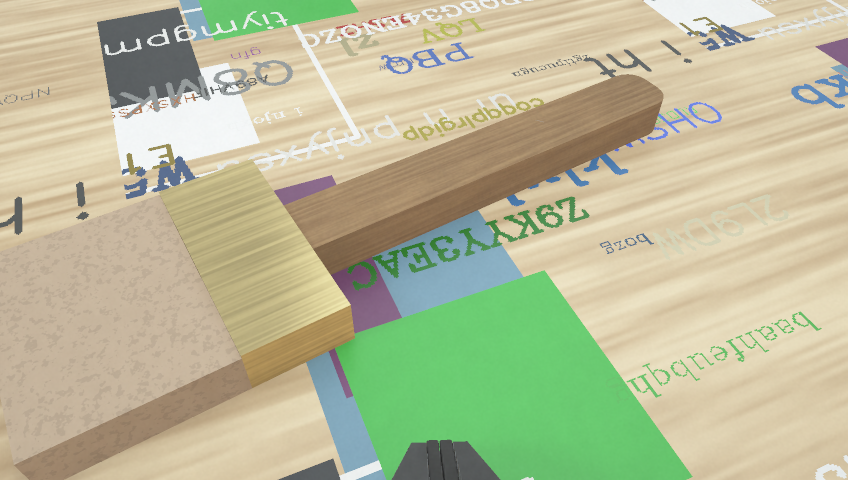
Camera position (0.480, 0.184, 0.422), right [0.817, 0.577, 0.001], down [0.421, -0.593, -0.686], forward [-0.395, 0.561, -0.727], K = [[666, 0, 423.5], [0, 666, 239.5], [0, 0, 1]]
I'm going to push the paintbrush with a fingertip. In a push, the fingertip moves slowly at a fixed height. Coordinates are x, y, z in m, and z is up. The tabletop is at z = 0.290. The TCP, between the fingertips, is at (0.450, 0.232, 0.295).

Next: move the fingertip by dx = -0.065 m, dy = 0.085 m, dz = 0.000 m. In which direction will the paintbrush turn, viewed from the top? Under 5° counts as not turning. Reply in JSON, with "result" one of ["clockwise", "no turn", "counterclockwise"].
{"result": "counterclockwise"}

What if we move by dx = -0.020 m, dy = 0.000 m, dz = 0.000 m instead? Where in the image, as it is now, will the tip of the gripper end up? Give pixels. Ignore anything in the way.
(360, 417)
